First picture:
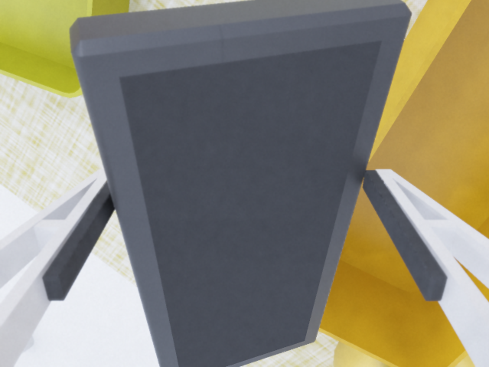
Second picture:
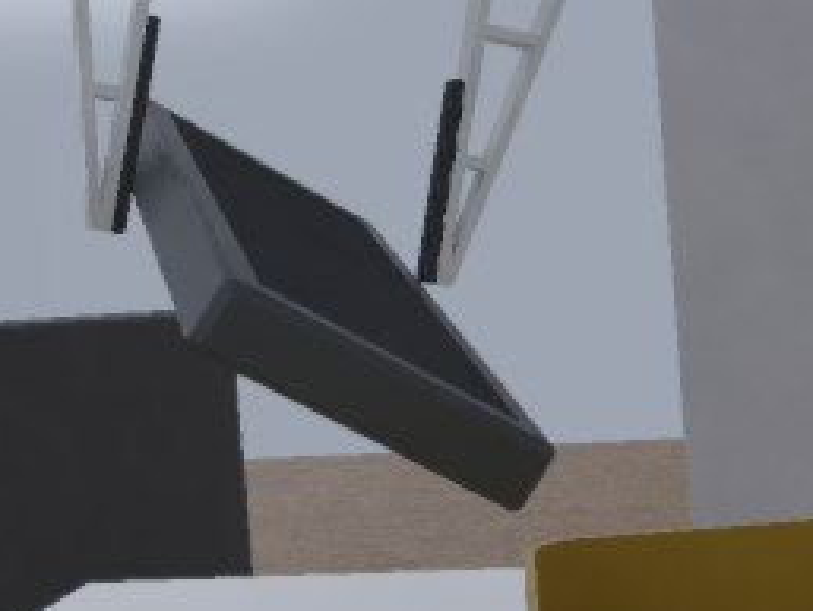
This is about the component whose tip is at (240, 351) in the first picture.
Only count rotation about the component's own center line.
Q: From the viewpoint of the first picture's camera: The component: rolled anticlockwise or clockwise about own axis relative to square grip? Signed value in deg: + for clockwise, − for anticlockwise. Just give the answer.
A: -19
